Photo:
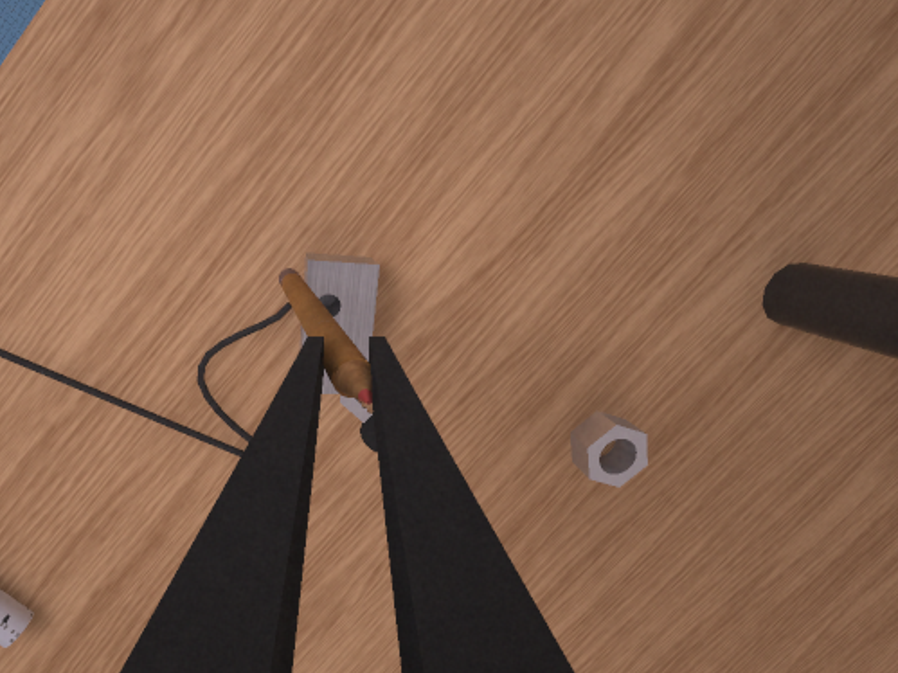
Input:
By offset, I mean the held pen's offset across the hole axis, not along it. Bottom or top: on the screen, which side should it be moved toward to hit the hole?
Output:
bottom
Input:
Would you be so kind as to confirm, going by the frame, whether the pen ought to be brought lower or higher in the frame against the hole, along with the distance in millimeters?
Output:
Lower, 16.5 mm
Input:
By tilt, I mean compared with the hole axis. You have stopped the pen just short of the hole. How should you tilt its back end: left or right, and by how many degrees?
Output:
Left, 5.9°
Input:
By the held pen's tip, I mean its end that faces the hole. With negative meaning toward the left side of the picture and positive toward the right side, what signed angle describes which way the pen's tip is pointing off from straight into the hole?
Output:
-5.9°
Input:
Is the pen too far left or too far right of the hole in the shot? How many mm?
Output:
Left, 19.7 mm
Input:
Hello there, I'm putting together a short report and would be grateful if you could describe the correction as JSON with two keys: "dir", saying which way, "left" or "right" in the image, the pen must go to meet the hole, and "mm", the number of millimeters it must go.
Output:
{"dir": "right", "mm": 19.7}
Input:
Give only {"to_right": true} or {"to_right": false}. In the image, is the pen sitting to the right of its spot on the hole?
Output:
{"to_right": false}
